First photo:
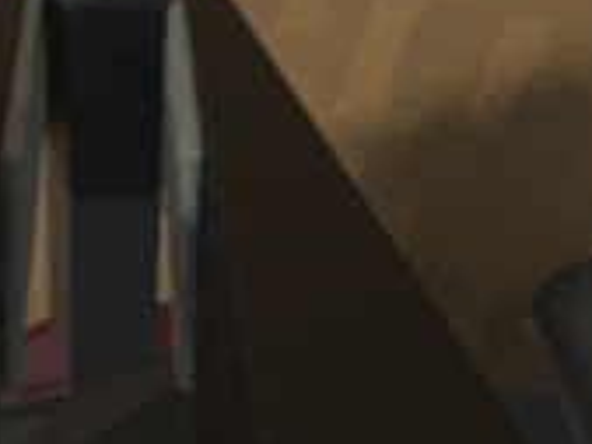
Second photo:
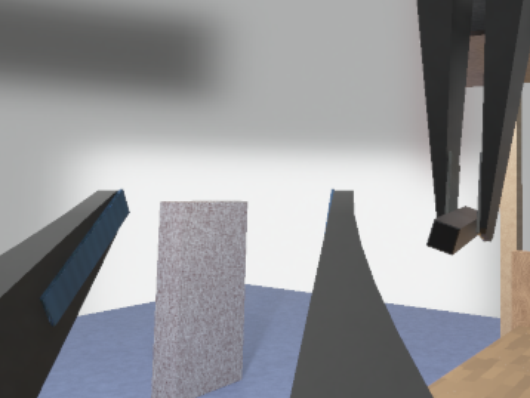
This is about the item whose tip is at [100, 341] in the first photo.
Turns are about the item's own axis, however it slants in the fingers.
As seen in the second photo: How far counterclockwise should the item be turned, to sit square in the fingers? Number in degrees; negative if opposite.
18
